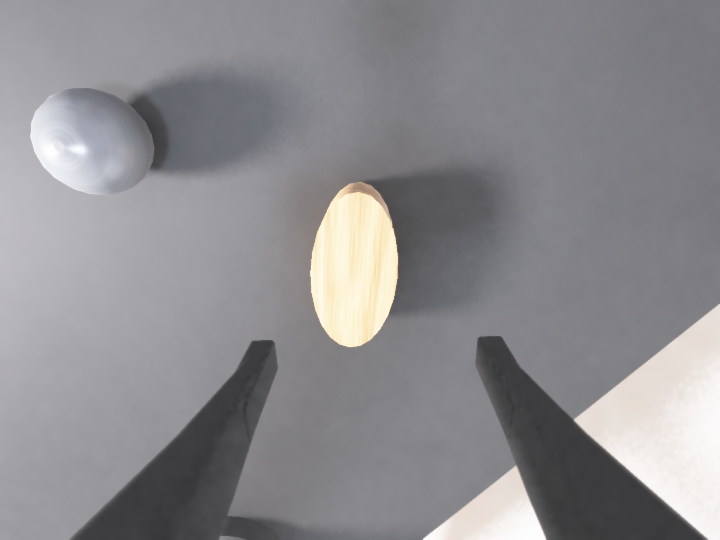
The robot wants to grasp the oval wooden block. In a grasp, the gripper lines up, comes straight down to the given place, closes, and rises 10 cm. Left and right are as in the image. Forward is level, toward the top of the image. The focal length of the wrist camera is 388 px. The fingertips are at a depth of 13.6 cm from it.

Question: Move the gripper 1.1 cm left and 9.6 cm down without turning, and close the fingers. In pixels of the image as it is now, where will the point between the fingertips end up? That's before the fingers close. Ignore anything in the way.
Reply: [354, 260]

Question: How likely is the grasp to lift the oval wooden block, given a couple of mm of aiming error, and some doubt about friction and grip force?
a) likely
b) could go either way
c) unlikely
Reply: a

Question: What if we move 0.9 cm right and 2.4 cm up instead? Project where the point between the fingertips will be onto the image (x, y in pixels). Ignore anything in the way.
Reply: [407, 399]

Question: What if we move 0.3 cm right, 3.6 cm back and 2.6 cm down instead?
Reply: [379, 388]

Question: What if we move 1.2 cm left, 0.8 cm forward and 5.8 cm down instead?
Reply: [349, 271]

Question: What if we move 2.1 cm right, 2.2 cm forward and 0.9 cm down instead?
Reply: [437, 285]

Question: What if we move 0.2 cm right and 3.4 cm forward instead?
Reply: [384, 262]

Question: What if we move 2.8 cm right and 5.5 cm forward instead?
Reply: [470, 197]

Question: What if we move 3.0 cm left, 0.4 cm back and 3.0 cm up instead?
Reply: [272, 422]

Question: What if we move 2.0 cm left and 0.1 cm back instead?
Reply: [319, 354]
